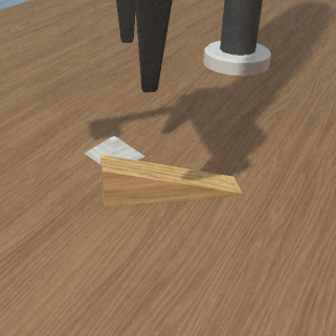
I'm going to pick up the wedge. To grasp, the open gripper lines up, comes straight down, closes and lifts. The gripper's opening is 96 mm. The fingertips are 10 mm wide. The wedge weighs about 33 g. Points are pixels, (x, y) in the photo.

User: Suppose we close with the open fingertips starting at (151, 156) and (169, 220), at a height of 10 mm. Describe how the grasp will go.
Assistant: It's held firmly, and lifts cleanly.
